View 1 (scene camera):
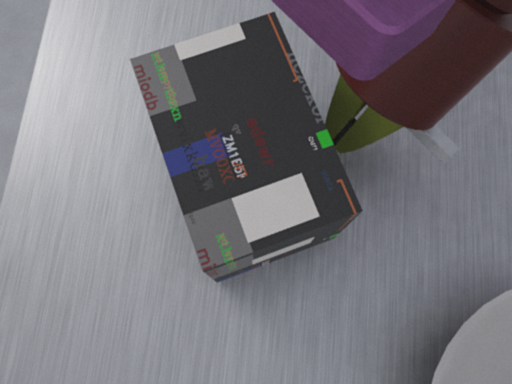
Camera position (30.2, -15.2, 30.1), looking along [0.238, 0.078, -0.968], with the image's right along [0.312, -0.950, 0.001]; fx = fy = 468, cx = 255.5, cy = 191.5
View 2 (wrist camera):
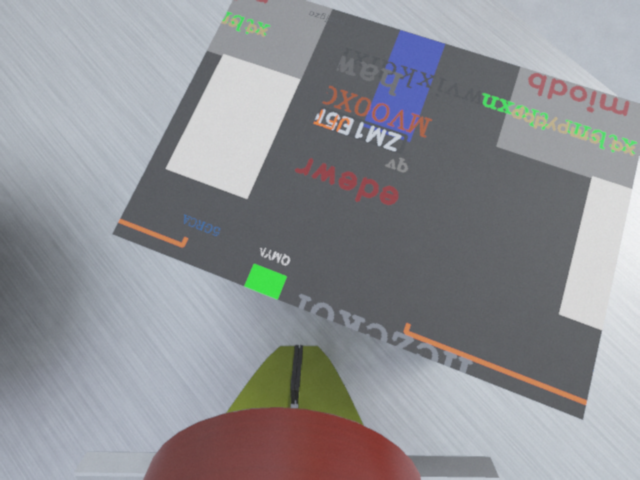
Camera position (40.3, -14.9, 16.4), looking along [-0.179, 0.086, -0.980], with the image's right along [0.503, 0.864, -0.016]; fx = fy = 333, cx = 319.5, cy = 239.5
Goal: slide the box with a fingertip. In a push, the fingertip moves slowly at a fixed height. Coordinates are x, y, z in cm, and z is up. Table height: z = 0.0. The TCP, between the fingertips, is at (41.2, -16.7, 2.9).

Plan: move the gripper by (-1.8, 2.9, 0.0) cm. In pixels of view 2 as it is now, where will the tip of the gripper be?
(339, 273)

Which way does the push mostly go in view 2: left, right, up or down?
up

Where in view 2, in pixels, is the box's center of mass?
(367, 214)

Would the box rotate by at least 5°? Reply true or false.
false

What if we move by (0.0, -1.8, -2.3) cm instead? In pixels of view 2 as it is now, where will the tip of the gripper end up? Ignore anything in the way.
(268, 366)

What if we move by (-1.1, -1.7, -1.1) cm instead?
(253, 346)

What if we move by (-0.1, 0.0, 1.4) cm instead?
(295, 355)
